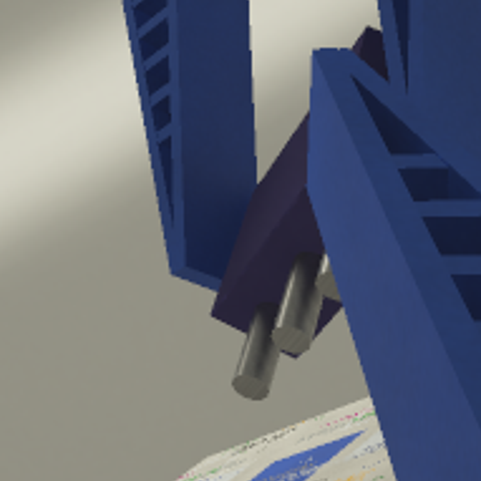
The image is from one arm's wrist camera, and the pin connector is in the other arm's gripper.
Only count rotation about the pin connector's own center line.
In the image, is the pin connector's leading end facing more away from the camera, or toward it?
toward
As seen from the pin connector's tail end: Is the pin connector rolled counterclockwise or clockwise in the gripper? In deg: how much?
19° clockwise
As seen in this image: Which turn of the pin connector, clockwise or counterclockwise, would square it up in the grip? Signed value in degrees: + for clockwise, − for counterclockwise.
19
